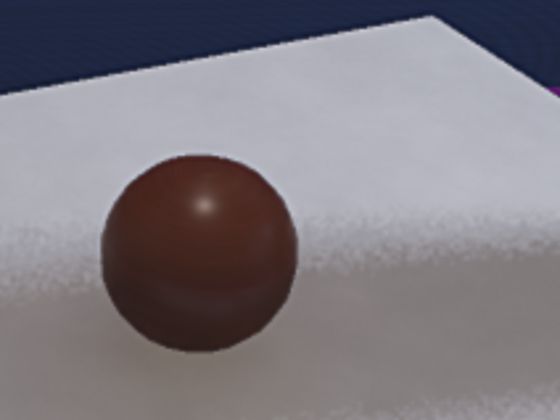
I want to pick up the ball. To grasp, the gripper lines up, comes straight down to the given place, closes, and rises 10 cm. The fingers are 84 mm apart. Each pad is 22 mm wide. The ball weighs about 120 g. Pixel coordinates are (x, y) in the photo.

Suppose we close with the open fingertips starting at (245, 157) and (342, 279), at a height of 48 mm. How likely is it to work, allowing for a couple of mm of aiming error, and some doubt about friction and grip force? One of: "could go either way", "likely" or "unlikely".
unlikely
